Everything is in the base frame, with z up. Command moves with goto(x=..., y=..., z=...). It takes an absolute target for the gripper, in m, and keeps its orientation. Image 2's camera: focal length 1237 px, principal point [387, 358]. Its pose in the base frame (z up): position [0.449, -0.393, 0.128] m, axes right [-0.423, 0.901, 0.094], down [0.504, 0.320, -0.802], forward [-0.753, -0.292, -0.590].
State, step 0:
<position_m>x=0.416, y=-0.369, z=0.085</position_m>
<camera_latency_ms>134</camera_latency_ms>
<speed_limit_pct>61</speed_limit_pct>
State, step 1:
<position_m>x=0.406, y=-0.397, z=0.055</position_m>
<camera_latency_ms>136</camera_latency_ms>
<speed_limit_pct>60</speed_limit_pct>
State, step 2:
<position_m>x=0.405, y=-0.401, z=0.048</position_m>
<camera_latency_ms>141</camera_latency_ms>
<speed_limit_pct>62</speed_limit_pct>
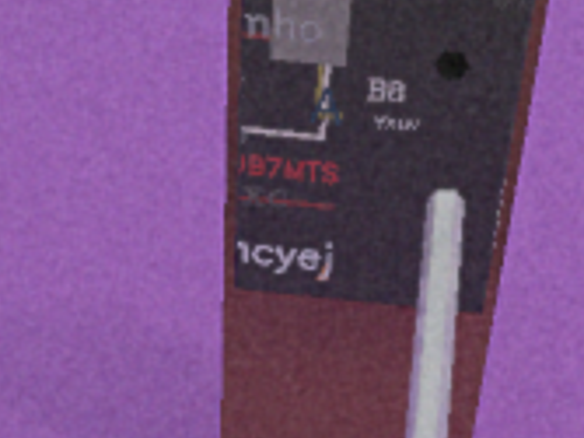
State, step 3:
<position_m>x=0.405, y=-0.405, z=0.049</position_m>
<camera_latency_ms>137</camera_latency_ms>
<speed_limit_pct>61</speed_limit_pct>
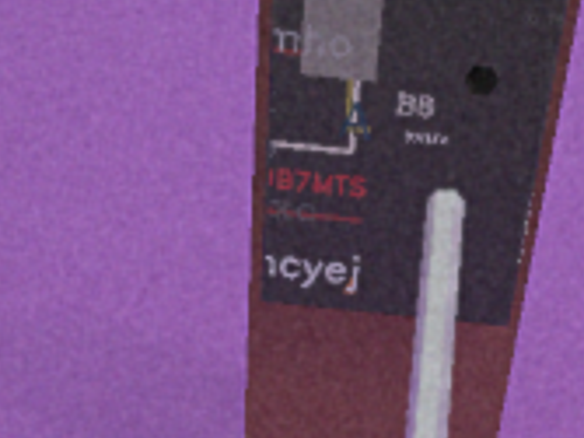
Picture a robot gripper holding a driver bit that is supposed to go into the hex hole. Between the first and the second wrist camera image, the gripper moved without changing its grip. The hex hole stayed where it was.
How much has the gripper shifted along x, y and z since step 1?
x=-0.001, y=-0.008, z=-0.006
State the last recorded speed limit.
61%
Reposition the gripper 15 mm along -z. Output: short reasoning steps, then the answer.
Now at x=0.405, y=-0.405, z=0.049
Move by x=0.000, y=0.000, z=-0.015
x: 0.405 + 0.000 = 0.405
y: -0.405 + 0.000 = -0.405
z: 0.049 - 0.015 = 0.034
So: goto(x=0.405, y=-0.405, z=0.034)
